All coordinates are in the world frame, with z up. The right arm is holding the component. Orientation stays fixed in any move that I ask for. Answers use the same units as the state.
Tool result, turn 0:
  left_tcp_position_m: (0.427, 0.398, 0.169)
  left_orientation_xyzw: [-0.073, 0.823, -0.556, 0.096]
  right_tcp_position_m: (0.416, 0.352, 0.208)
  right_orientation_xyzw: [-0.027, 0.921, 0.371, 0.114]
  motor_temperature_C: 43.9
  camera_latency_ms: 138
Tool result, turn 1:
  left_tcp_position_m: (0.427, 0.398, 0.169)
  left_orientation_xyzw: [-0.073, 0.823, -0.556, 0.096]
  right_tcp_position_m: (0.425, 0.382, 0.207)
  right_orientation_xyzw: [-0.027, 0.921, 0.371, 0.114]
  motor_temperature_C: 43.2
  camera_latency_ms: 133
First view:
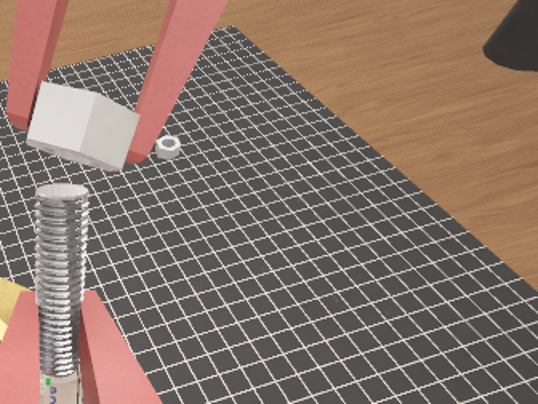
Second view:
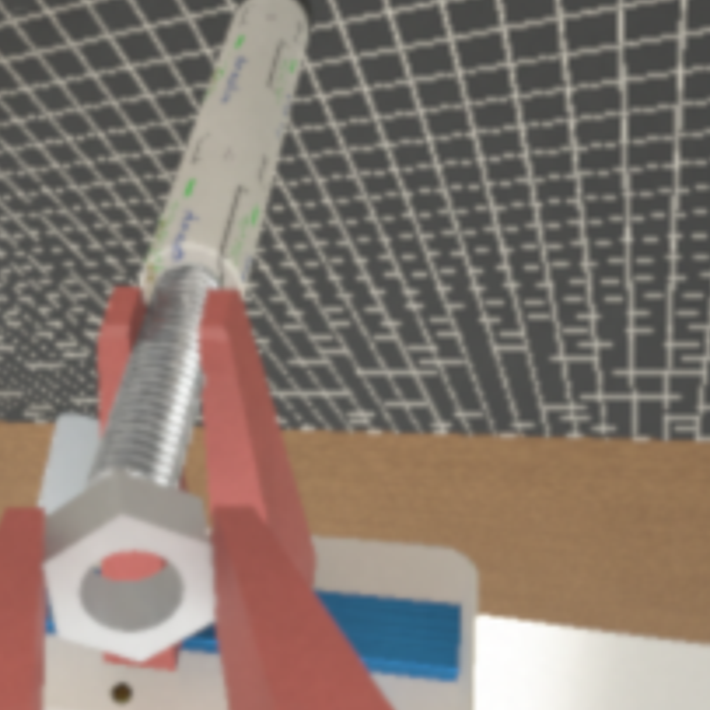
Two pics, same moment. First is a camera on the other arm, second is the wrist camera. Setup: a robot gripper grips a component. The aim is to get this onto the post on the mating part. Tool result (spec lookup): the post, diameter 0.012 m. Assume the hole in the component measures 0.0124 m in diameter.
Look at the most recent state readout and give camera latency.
133 ms
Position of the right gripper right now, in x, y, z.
(0.425, 0.382, 0.207)
